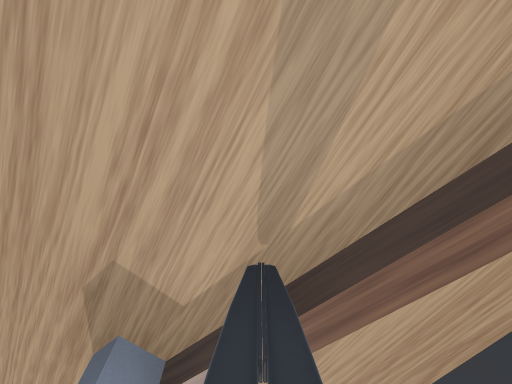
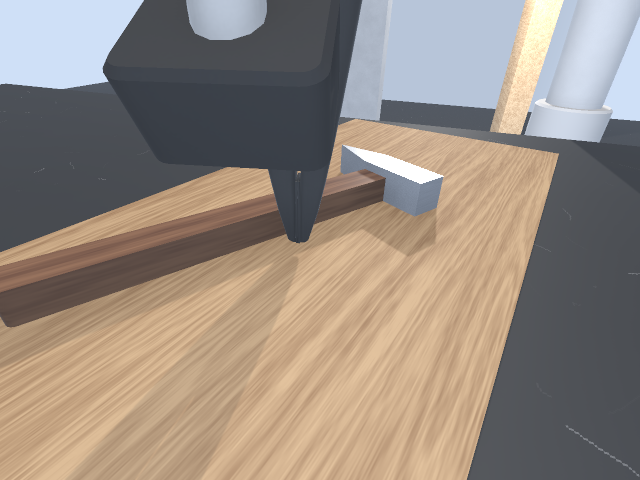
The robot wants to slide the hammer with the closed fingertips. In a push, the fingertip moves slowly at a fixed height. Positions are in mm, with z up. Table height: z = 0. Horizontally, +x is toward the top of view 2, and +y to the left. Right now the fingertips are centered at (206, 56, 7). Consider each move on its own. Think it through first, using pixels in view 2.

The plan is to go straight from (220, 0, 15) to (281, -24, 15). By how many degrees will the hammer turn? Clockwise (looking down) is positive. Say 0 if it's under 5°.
Center of mass: (372, 184)
Path: (399, 214) to (417, 175)
Looking along the push, its line passes 27 mm right of the center of mass.
Pushing on the right turns it counterclockwise.
Answer: -39

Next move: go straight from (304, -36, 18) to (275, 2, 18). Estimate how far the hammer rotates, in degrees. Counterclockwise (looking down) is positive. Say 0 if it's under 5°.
Center of mass: (372, 184)
Path: (426, 160) to (381, 172)
Looking along the push, its line passes 1 mm left of the center of mass.
That leaves almost no lever to turn it.
Answer: 0

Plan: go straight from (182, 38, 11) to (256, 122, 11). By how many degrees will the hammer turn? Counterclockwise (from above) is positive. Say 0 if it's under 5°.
Center of mass: (372, 184)
Path: (334, 255) to (202, 188)
Looking along the push, its line passes 86 mm left of the center of mass.
Pushing on the left turns it clockwise.
Answer: -33

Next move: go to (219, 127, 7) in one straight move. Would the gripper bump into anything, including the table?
Path of the gripper's tip: (299, 237) to (175, 222)
Height above the table: 7 mm to 7 mm
After 10 mm, a finger hits the hammer at (269, 212).
Answer: Yes.

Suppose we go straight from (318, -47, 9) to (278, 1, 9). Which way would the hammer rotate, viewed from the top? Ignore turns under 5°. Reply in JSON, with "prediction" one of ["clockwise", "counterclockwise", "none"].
Center of mass: (372, 184)
Path: (433, 165) to (381, 184)
The line of the push goes through the center of mass.
That leaves almost no lever to turn it.
Answer: {"prediction": "none"}
